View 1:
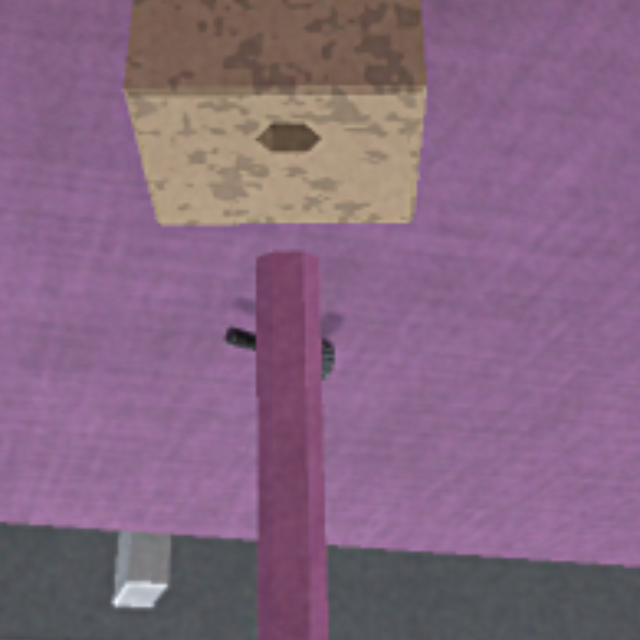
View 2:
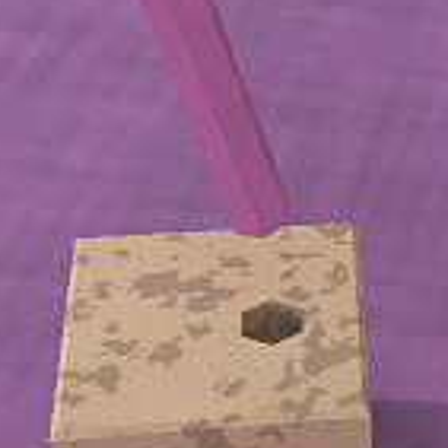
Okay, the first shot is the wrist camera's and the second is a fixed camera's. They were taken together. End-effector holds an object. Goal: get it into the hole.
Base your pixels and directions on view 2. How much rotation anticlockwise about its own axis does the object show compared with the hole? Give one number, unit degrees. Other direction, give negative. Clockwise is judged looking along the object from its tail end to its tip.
-2

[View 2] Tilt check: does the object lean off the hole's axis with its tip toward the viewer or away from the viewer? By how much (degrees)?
0 degrees

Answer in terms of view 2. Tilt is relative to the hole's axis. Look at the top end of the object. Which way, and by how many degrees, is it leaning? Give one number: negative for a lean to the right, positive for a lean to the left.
+14°
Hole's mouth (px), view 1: (288, 138)
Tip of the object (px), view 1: (287, 257)
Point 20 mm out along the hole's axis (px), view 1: (287, 288)
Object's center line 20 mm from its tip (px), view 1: (290, 438)
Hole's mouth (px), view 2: (272, 322)
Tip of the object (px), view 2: (263, 218)
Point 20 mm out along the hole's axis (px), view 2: (262, 191)
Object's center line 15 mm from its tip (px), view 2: (224, 119)
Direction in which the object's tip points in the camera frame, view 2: [0.16, 0.78, 0.60]
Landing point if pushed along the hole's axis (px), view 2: (271, 322)
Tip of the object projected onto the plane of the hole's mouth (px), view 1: (288, 139)
